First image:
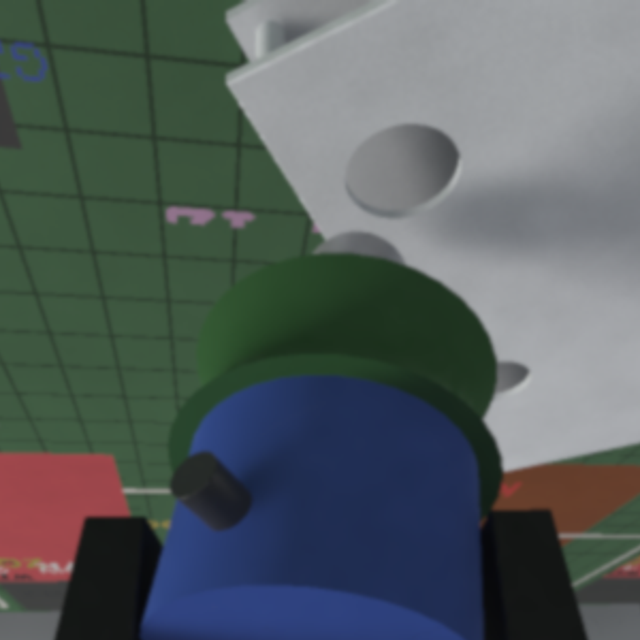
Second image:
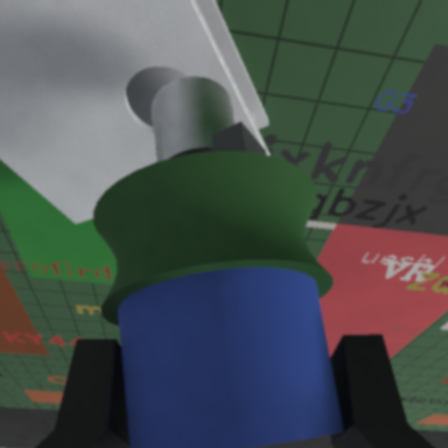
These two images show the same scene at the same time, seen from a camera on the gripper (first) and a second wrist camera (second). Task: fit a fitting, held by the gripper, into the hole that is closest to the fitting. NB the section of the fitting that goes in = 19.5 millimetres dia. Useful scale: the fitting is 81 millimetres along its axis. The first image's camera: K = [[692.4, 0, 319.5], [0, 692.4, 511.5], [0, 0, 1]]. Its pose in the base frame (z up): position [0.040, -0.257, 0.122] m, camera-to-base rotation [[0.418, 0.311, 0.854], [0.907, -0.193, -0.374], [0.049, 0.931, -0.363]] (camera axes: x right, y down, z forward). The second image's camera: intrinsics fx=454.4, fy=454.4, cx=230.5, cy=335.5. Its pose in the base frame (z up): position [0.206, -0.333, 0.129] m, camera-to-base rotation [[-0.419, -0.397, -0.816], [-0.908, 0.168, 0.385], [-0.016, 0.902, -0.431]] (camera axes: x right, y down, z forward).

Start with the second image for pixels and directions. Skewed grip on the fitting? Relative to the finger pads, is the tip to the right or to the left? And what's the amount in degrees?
7° left
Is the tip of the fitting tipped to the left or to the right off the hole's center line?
Left
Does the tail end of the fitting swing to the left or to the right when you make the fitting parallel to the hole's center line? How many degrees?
11° left
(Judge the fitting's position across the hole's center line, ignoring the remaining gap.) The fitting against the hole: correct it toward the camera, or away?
away
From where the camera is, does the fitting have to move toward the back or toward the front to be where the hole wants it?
back
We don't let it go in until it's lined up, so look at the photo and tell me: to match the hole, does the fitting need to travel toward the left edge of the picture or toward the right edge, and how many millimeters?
Toward the left edge, 7 mm
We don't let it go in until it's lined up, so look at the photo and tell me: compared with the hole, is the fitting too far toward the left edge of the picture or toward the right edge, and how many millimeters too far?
Toward the right edge, 7 mm
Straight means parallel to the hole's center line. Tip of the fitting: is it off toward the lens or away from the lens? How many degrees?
Toward the lens, 12°
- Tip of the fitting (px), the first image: (357, 274)
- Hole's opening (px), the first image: (402, 174)
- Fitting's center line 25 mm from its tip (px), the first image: (346, 364)
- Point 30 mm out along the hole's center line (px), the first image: (418, 307)
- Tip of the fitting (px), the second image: (191, 105)
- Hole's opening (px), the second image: (164, 103)
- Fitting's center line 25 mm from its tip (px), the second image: (204, 199)
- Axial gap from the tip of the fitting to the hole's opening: 14 mm
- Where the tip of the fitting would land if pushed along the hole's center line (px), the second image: (194, 68)
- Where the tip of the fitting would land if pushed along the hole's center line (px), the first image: (352, 218)
